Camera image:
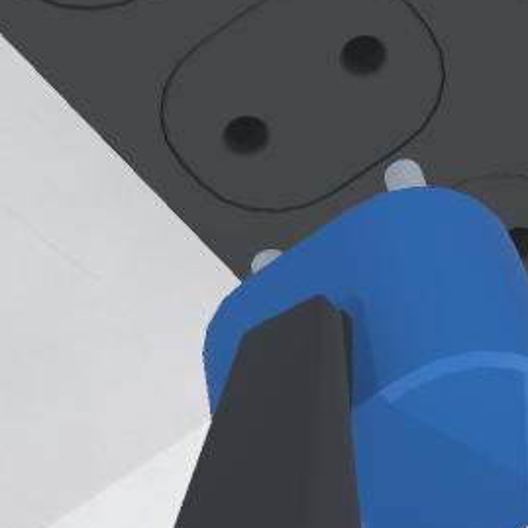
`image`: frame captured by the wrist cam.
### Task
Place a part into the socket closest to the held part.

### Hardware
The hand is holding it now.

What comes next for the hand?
It's lined up and straight, so guide it straight in.
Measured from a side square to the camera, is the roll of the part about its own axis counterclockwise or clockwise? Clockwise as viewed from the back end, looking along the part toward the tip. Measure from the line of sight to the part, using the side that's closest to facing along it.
Counterclockwise
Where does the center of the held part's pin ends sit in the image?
(335, 218)
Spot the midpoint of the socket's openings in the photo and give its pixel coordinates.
(304, 96)
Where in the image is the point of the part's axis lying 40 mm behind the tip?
(398, 442)
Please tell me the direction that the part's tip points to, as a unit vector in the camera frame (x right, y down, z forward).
[-0.23, -0.47, 0.85]
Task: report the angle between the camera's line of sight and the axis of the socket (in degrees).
30 deg
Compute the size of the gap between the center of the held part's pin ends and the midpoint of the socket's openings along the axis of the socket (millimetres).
28.9 mm
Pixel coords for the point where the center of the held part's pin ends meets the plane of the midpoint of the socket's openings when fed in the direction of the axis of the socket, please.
(306, 97)
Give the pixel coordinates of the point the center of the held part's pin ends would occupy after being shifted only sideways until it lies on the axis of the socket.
(333, 216)
